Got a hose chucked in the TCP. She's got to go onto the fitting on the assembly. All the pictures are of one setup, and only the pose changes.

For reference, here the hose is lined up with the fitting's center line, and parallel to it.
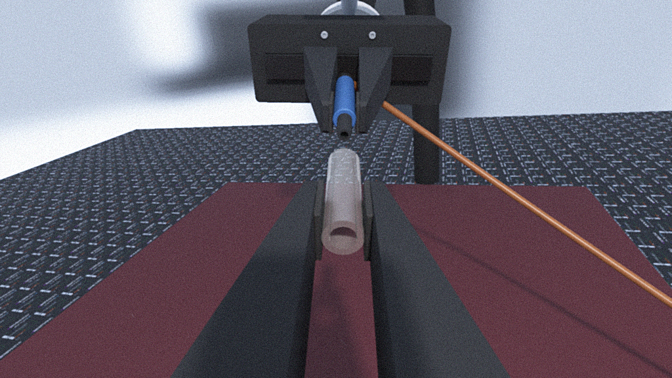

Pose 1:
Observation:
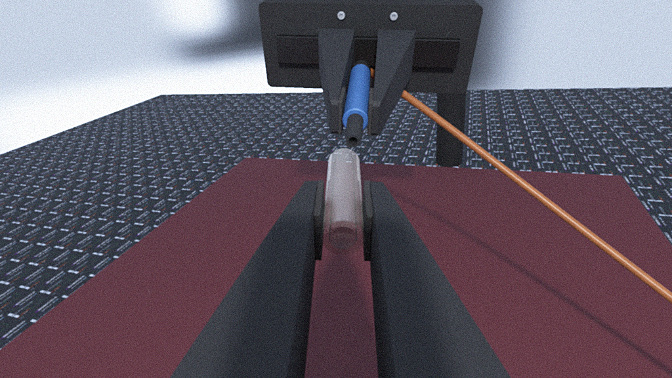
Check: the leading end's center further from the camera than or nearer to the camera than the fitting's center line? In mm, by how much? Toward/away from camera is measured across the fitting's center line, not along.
3.1 mm further
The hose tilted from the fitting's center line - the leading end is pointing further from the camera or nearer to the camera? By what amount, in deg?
5° further
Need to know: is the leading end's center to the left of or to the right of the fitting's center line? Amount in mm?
2.5 mm left
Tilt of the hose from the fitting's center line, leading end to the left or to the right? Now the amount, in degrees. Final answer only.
3° left
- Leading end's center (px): [344, 162]
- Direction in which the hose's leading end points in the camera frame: [0.02, -0.51, 0.86]

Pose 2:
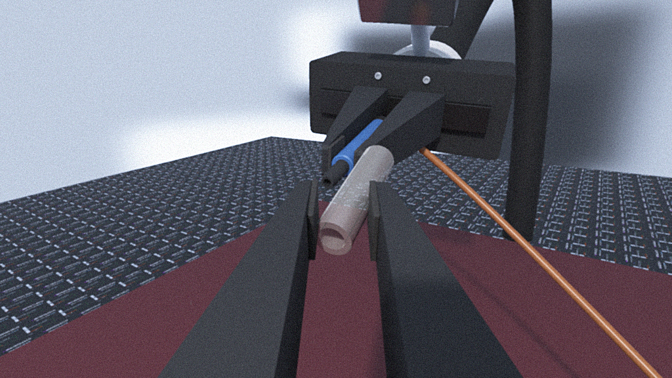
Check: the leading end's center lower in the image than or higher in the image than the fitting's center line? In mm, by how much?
17.8 mm higher
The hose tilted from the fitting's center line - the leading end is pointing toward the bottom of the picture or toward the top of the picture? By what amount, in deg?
8° up
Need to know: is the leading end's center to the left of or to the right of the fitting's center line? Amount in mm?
24.4 mm right
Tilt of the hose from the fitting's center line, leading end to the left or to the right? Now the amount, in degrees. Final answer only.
0°
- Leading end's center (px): [378, 159]
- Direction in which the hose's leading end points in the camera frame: [0.37, -0.54, 0.76]

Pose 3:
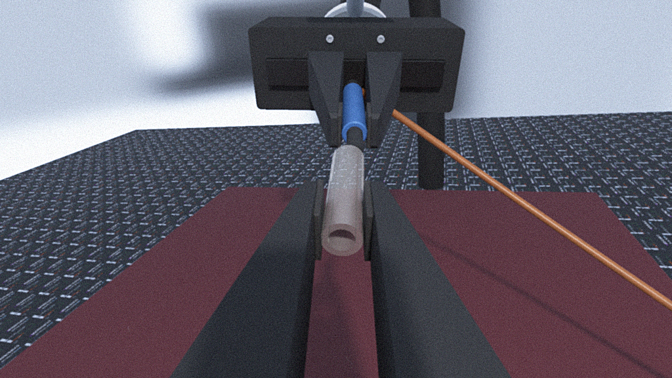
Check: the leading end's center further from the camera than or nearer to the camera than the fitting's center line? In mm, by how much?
1.5 mm nearer
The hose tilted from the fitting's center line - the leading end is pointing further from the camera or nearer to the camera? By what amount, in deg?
3° nearer
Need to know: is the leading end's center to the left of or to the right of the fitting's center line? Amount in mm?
2.9 mm left
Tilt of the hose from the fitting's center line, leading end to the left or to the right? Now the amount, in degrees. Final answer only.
3° right
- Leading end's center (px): [348, 158]
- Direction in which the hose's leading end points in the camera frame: [0.07, -0.55, 0.83]

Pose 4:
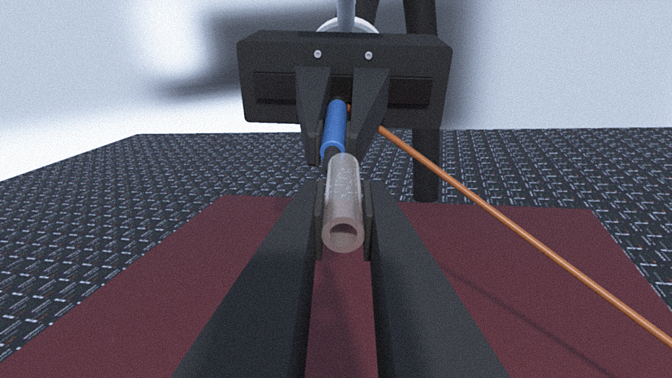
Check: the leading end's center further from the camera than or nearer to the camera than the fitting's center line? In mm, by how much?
4.3 mm nearer
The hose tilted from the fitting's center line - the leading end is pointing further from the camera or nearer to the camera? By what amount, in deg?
3° further
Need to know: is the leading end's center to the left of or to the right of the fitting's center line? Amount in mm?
4.8 mm right
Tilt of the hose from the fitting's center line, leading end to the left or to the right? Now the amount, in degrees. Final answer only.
1° left
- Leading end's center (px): [343, 166]
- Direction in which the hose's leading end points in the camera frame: [0.02, -0.46, 0.89]

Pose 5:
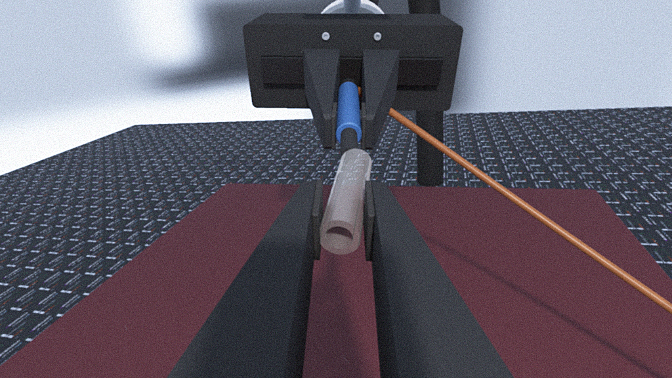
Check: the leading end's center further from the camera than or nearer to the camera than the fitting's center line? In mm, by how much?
0.7 mm further
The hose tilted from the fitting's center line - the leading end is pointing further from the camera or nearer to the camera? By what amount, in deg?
1° further
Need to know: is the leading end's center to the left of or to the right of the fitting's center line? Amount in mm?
2.6 mm right
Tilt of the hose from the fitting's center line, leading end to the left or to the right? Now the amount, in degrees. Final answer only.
7° right
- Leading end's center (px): [356, 162]
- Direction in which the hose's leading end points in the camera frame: [0.15, -0.51, 0.85]

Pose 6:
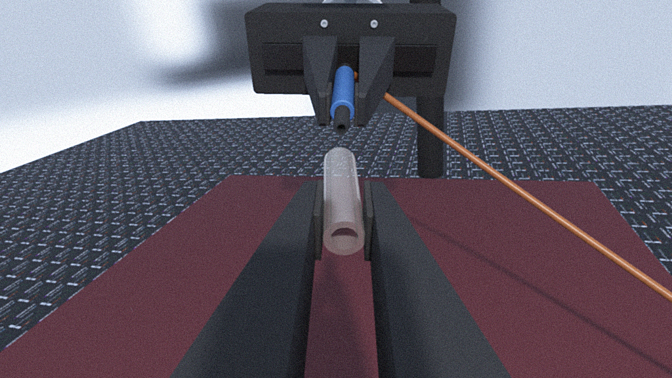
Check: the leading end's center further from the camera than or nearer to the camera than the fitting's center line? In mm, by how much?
4.9 mm further
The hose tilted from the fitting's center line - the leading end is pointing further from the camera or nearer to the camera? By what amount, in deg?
1° further
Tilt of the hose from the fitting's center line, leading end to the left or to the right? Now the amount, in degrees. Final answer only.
3° left
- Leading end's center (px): [339, 161]
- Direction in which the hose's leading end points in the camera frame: [-0.02, -0.52, 0.85]
